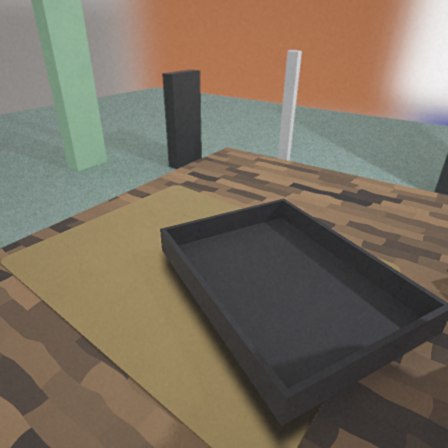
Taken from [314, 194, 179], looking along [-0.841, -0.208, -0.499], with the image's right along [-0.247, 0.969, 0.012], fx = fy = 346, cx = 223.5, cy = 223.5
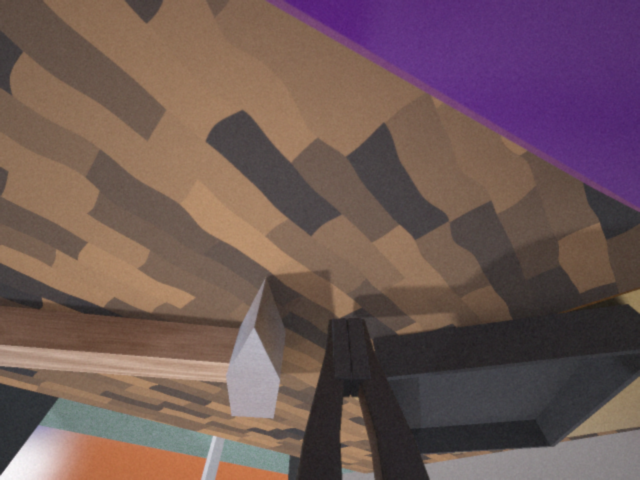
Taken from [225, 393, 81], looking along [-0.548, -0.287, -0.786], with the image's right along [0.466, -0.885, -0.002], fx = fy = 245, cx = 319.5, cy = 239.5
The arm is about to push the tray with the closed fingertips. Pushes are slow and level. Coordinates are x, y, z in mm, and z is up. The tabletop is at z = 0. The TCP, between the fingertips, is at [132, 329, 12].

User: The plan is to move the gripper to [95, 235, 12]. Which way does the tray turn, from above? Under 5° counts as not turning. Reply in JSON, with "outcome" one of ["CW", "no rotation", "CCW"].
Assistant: {"outcome": "CCW"}

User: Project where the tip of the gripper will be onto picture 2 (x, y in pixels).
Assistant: [434, 390]

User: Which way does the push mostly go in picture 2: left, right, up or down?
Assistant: right

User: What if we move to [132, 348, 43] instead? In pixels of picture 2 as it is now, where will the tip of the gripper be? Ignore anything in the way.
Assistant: [311, 391]

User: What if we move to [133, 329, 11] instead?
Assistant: [347, 327]

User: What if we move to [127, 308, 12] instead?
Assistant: [373, 344]

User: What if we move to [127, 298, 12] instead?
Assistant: [389, 348]
